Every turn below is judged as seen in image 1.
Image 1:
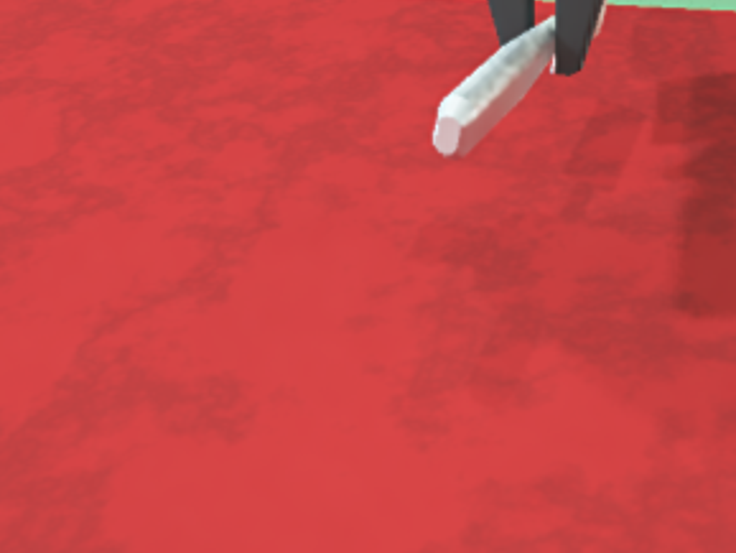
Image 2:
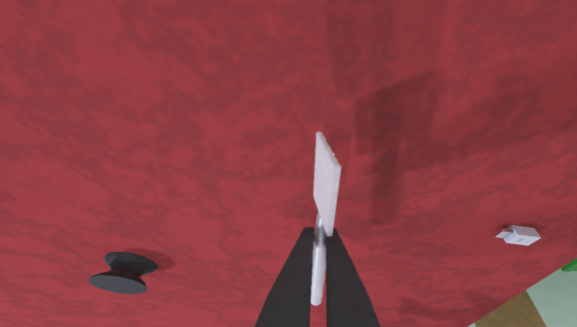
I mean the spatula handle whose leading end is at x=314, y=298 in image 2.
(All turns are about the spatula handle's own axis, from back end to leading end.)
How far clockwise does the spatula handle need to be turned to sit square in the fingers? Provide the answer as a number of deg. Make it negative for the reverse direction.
-14.6
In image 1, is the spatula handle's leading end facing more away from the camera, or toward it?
Toward
